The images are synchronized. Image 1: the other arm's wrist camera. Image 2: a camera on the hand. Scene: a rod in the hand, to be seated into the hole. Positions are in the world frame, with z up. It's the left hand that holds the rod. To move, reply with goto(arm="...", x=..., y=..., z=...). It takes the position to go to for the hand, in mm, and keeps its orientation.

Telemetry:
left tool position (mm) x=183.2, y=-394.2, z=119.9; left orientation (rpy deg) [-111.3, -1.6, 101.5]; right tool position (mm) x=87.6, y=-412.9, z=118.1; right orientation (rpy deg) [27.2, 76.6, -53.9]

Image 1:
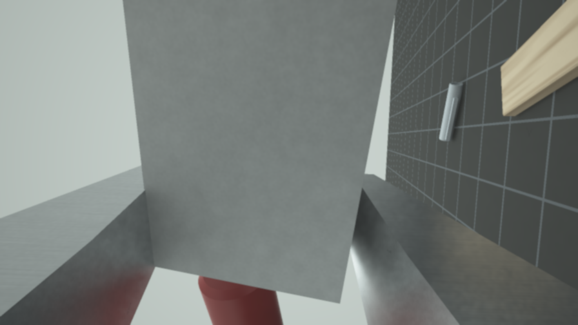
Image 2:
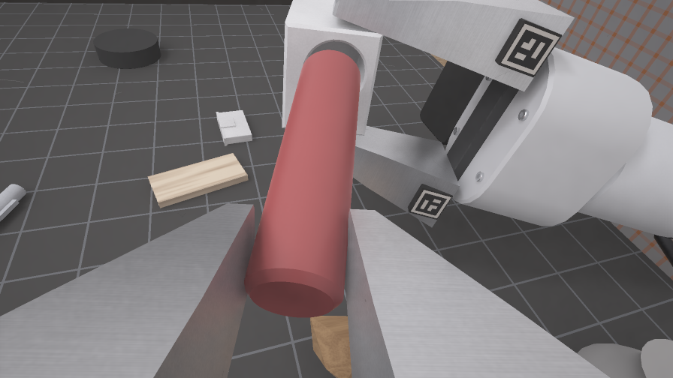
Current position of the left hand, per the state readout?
x=183.2, y=-394.2, z=119.9
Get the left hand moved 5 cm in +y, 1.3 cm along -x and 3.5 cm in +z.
goto(arm="left", x=170.2, y=-344.2, z=154.9)
